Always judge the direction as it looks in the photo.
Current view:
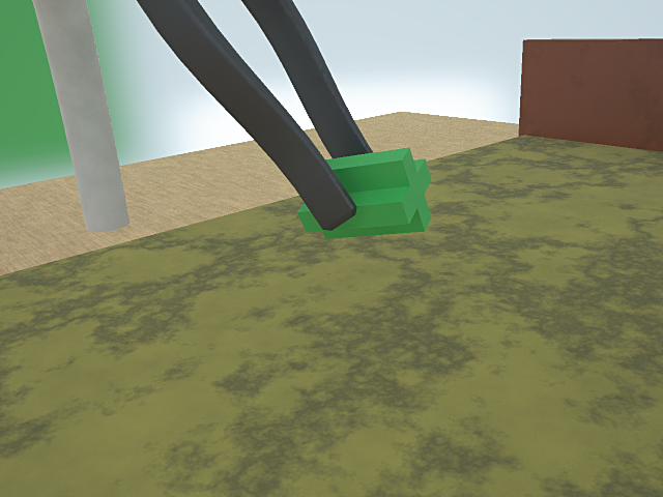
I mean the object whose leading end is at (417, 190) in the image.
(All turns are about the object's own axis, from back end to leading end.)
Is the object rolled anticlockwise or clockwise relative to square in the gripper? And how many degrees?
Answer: Anticlockwise, 16°

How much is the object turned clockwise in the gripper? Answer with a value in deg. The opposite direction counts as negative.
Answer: -16
